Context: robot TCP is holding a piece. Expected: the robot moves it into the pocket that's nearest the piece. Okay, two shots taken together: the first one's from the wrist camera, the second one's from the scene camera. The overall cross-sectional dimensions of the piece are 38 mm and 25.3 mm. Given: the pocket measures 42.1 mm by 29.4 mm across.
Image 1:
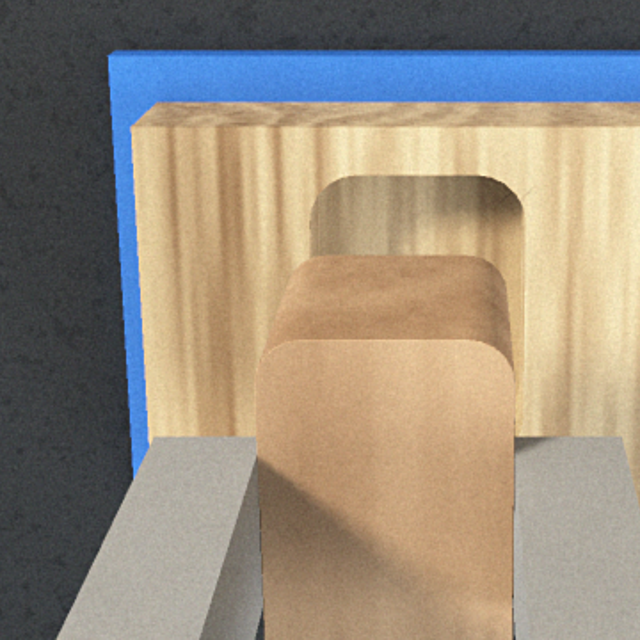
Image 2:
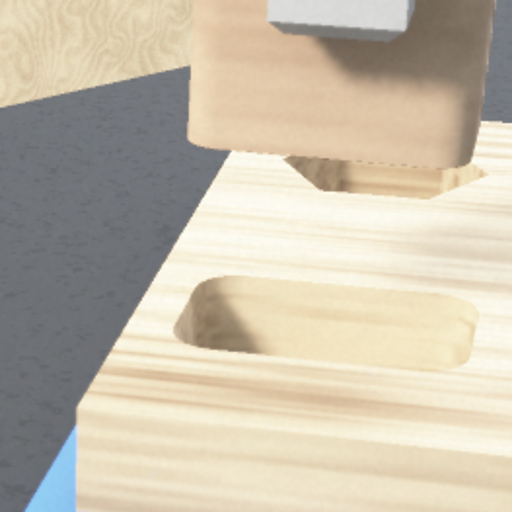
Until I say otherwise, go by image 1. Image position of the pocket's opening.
(418, 321)
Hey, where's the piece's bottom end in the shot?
(398, 408)
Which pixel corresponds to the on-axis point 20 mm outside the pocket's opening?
(412, 383)
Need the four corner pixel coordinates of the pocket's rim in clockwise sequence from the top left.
(308, 174), (526, 175), (522, 461), (316, 461)
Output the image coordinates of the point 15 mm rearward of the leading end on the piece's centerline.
(391, 473)
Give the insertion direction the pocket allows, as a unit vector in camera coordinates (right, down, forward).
[0.00, -0.22, 0.98]
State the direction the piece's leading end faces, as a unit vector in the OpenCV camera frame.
[0.00, -0.23, 0.97]
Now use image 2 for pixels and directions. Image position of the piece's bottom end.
(335, 131)
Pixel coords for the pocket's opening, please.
(327, 320)
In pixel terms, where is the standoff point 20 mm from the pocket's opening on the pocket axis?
(337, 187)
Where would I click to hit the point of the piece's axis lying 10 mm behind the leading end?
(341, 58)
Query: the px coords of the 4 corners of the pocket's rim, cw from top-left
(203, 271), (482, 297), (466, 375), (163, 344)
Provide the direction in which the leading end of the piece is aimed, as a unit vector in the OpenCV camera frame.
[0.00, 0.87, 0.49]
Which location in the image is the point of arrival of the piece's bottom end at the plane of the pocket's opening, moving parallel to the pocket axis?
(321, 323)
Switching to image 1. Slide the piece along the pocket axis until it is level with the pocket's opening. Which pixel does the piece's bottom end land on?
(408, 317)
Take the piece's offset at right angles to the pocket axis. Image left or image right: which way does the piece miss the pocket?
Image left
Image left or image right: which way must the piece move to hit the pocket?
Image right
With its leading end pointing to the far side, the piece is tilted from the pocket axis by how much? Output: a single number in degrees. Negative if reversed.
-1
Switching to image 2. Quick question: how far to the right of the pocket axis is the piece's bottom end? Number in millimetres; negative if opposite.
-0.8
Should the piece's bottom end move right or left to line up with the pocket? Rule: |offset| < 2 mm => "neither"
neither
